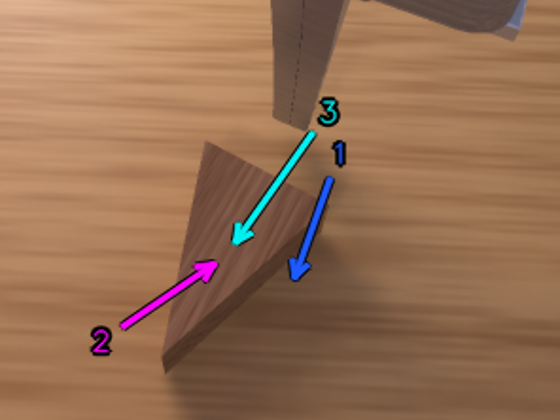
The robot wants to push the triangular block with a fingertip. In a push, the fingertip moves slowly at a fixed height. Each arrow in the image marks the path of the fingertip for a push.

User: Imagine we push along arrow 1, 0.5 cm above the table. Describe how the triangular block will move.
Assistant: It slides, and turns clockwise by about 30° (seen from above).
